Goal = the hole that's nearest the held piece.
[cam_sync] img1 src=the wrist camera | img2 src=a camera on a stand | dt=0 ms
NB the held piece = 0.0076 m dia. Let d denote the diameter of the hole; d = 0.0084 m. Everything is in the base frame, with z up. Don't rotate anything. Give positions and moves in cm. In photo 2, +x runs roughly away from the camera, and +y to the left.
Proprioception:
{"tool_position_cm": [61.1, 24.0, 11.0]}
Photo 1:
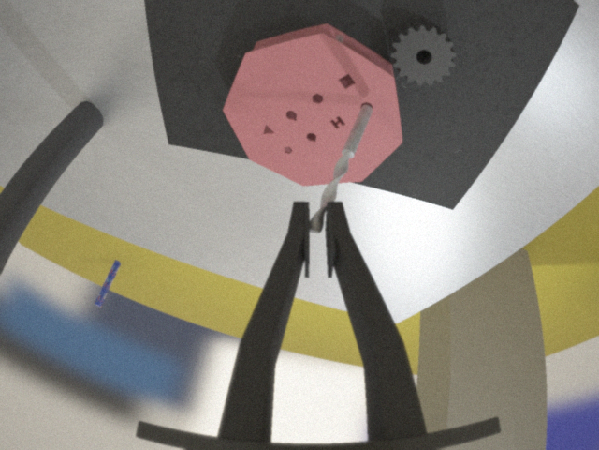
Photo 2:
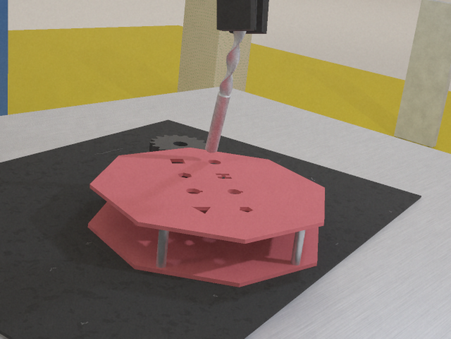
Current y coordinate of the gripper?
24.0 cm
